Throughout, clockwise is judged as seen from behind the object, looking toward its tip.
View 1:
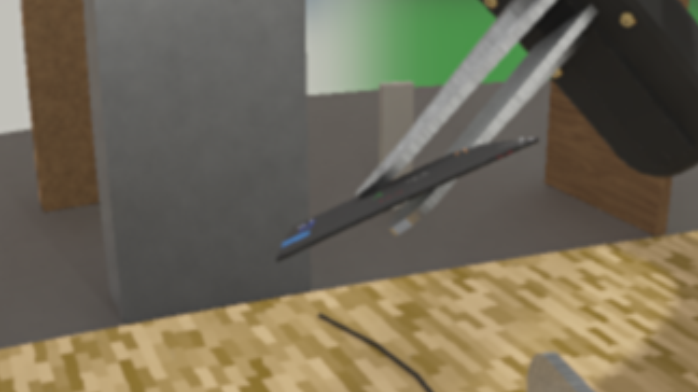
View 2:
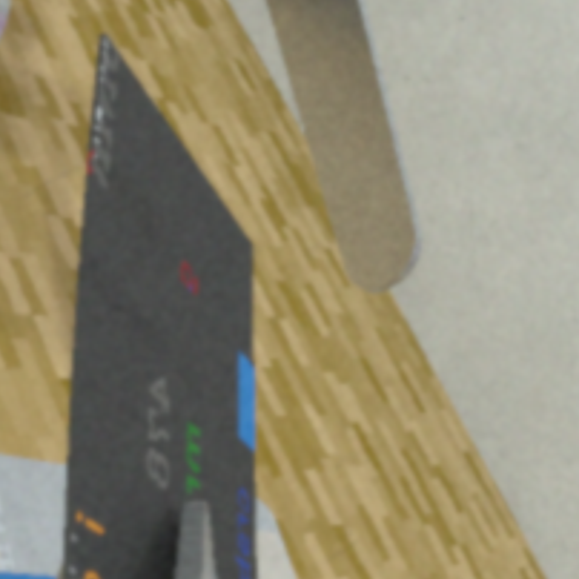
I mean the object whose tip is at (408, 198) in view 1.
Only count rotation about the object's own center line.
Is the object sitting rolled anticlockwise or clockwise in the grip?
anticlockwise
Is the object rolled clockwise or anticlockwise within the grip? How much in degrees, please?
19 degrees anticlockwise
